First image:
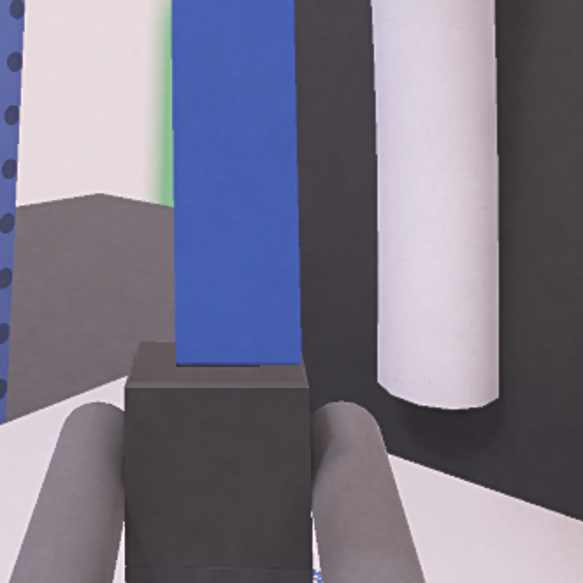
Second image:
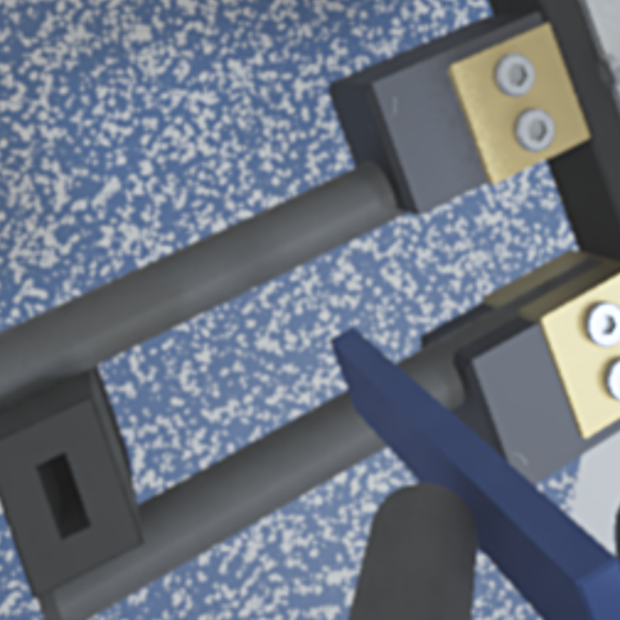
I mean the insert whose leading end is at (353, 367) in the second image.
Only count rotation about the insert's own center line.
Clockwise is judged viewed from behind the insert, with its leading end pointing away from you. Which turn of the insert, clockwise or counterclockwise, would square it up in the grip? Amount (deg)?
Clockwise, 19.3°

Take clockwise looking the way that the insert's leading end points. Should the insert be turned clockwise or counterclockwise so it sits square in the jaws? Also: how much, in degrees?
Clockwise, 19.3°

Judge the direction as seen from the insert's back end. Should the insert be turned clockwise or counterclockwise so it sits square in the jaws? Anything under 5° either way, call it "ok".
Clockwise

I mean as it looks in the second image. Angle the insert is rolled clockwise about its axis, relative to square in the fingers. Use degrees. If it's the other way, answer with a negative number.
-19.3
